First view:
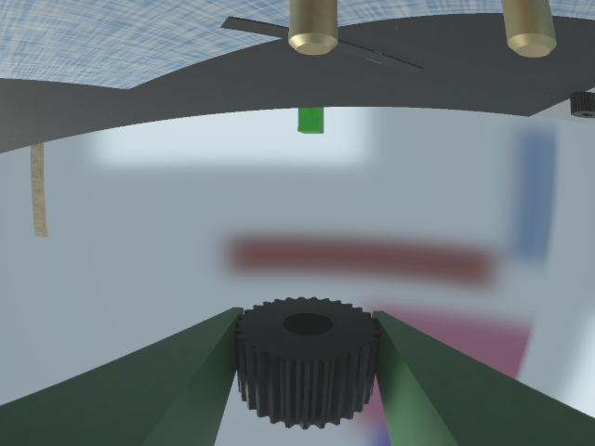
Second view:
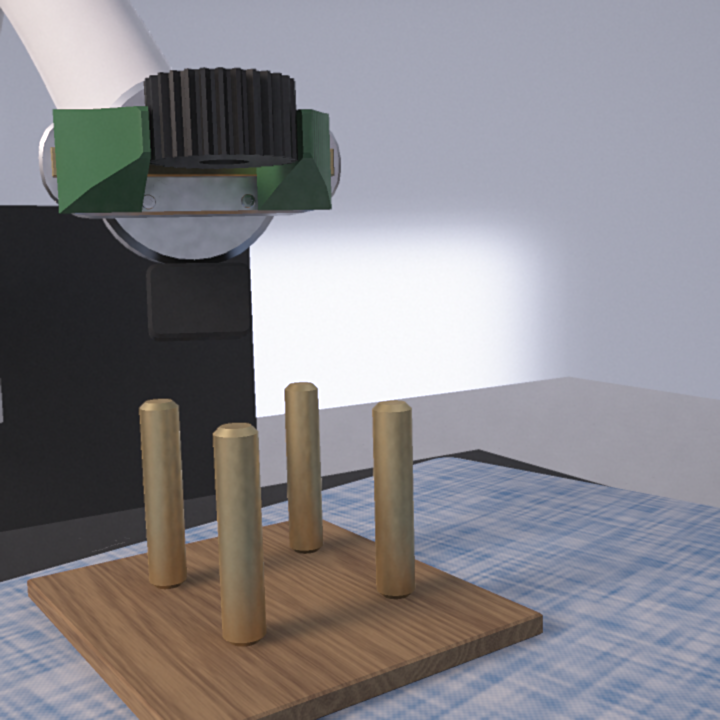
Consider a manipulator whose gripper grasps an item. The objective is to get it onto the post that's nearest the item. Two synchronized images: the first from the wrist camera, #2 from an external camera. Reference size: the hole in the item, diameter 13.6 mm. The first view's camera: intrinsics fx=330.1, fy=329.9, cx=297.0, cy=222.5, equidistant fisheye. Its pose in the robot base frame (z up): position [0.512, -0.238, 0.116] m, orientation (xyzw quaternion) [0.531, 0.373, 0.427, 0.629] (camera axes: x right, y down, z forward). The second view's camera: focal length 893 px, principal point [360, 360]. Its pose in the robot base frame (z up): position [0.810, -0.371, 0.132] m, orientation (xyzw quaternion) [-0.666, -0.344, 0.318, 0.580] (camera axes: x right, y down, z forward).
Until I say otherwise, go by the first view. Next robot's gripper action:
It's lined up and straight, so guide it straight on.
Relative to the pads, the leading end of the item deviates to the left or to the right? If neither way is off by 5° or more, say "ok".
ok
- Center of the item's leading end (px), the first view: [307, 323]
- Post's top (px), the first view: [313, 49]
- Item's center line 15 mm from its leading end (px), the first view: [306, 368]
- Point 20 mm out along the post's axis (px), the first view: [312, 125]
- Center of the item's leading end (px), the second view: [223, 162]
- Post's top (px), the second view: [235, 425]
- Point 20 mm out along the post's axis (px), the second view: [232, 354]
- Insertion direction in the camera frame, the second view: [0.03, 0.99, 0.13]
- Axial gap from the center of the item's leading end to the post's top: 71.6 mm
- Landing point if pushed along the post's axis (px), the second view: [235, 425]
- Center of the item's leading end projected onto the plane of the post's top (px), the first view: [313, 49]
